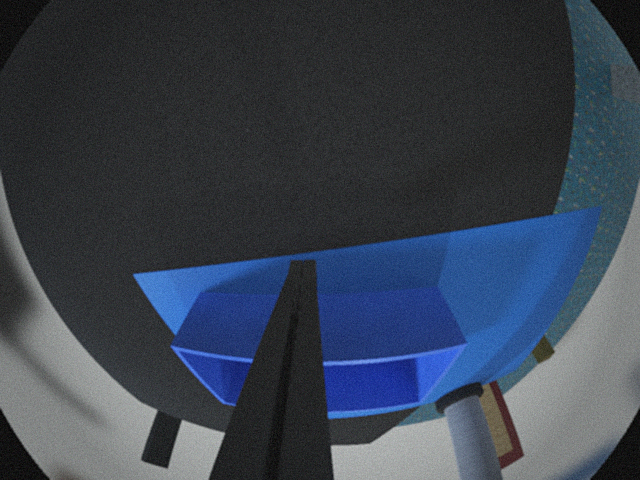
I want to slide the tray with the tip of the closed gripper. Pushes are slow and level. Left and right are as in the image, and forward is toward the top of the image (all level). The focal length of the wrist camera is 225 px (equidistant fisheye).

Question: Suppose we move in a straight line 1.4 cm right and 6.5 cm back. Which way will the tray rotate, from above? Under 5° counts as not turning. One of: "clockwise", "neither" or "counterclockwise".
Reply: clockwise

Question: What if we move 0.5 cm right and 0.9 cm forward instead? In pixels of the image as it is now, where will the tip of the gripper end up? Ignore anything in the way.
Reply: (314, 255)

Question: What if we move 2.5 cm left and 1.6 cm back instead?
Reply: (256, 296)

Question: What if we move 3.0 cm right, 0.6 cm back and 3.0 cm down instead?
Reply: (359, 250)

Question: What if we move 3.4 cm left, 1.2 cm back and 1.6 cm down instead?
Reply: (246, 271)

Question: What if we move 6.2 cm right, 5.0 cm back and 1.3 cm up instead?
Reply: (413, 353)

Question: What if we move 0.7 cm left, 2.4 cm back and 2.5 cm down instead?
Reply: (297, 279)

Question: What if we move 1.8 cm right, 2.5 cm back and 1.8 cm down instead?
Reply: (339, 288)

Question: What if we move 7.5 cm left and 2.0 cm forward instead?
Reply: (155, 233)
